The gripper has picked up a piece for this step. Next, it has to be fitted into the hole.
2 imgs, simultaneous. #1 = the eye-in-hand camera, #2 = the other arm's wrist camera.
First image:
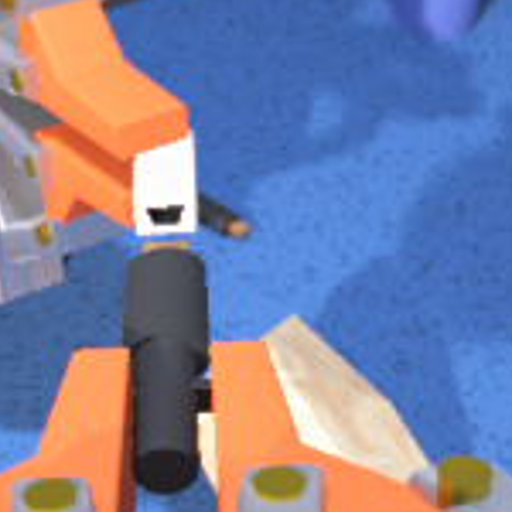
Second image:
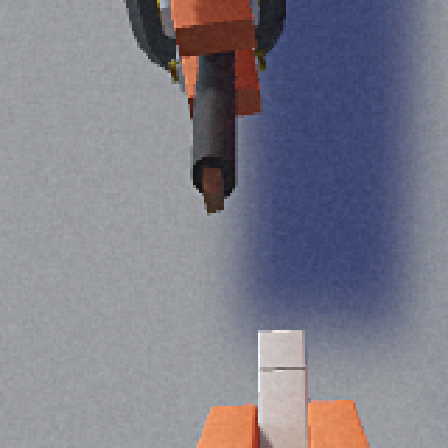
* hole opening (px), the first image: (165, 215)
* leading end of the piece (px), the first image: (166, 251)
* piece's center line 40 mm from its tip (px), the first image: (165, 455)
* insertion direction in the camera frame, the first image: [-0.03, -0.60, 0.80]
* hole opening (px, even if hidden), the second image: (283, 347)
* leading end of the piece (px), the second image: (213, 202)
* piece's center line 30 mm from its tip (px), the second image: (216, 69)
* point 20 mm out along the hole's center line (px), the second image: (280, 236)
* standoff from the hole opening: 28.1 mm
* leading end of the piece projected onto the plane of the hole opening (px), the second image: (211, 354)
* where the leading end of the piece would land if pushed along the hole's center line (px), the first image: (166, 154)

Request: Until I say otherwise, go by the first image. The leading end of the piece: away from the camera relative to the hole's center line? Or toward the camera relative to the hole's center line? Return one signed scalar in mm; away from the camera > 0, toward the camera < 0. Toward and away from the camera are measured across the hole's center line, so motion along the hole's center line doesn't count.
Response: -10.4
